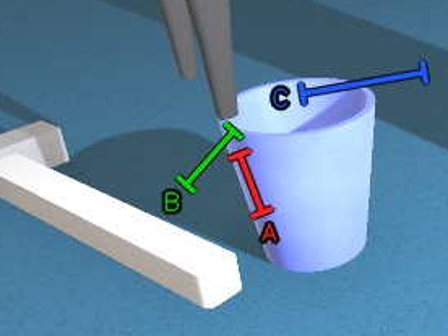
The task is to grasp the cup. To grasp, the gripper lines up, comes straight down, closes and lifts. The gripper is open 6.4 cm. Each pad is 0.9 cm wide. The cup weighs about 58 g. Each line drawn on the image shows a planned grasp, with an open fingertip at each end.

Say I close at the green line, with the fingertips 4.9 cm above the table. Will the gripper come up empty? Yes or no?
Yes
